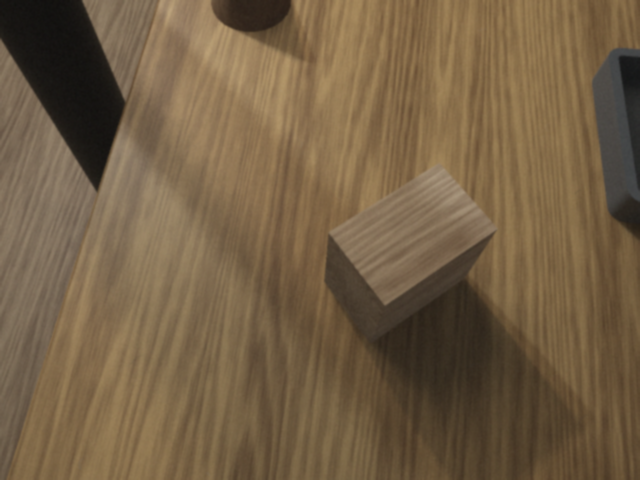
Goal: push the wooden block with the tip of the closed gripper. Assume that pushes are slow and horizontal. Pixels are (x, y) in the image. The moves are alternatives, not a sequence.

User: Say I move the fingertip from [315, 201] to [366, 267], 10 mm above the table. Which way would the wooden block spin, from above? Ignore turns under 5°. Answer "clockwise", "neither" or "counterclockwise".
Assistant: counterclockwise

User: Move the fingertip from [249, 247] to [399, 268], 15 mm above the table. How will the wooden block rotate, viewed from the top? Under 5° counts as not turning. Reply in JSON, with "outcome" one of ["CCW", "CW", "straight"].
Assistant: {"outcome": "CCW"}

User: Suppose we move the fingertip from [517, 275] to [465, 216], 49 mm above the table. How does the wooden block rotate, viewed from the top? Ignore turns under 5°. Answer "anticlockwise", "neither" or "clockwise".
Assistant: anticlockwise
